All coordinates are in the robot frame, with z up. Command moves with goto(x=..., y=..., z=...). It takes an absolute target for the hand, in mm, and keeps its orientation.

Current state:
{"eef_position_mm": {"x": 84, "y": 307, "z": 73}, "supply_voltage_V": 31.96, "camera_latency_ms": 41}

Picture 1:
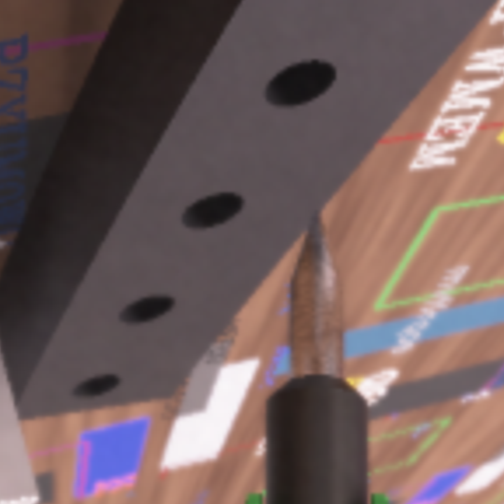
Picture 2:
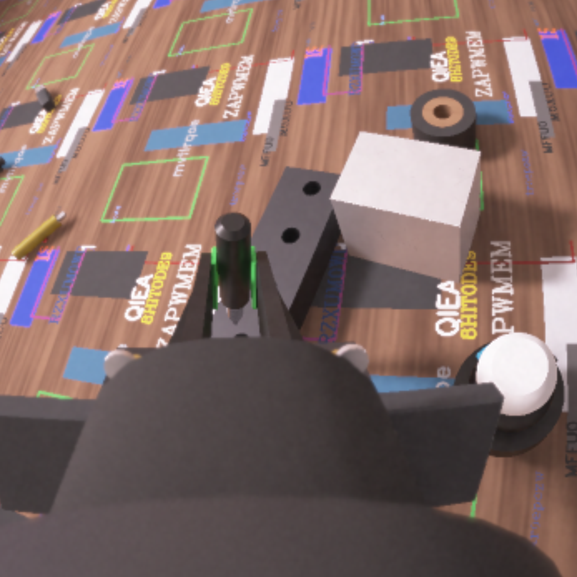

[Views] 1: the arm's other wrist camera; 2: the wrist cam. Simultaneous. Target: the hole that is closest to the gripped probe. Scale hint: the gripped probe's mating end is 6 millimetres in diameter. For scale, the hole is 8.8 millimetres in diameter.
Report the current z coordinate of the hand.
73 mm
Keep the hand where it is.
goto(x=84, y=307, z=73)
